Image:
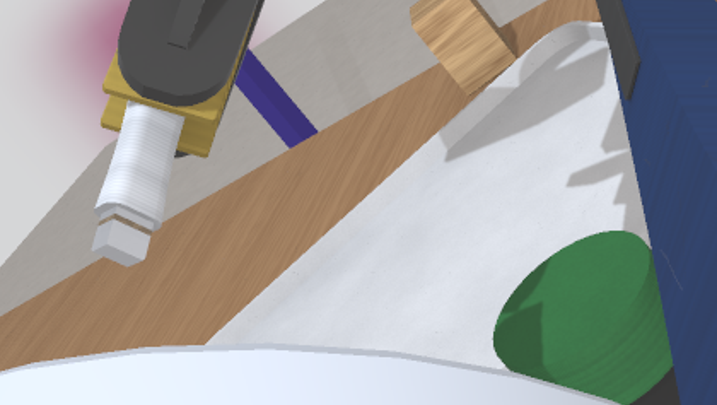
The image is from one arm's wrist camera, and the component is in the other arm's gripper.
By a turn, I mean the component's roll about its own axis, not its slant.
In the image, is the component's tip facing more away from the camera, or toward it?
toward

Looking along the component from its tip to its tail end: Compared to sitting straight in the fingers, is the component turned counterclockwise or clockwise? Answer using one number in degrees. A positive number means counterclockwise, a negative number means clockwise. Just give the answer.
-29
